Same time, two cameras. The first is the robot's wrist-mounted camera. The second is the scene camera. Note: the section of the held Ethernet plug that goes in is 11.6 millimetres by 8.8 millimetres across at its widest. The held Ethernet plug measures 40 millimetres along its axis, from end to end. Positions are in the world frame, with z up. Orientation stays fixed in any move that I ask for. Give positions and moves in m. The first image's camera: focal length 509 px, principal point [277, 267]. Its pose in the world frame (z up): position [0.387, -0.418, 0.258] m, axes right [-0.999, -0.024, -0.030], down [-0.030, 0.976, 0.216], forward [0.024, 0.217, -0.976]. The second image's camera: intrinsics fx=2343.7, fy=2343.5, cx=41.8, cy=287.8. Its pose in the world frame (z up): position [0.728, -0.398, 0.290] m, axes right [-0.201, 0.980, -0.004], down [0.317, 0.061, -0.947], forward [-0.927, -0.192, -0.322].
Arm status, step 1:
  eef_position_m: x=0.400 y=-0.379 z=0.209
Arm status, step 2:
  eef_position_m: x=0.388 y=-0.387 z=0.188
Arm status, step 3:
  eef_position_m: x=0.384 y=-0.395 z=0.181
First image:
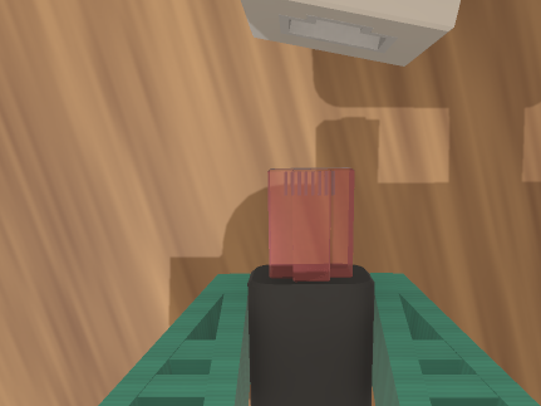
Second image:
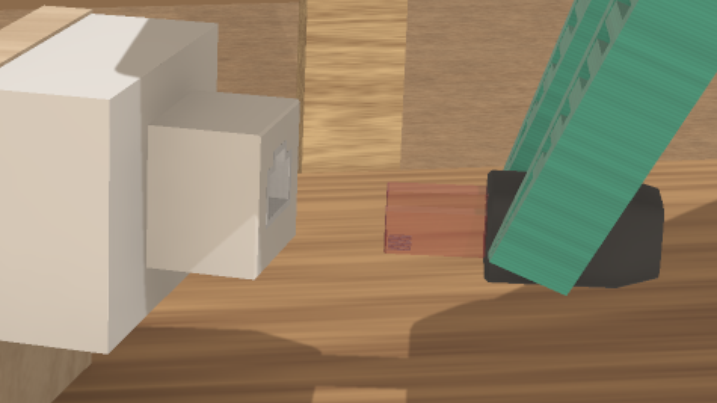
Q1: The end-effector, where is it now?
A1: x=0.384 y=-0.395 z=0.181
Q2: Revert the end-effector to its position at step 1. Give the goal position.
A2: x=0.400 y=-0.379 z=0.209
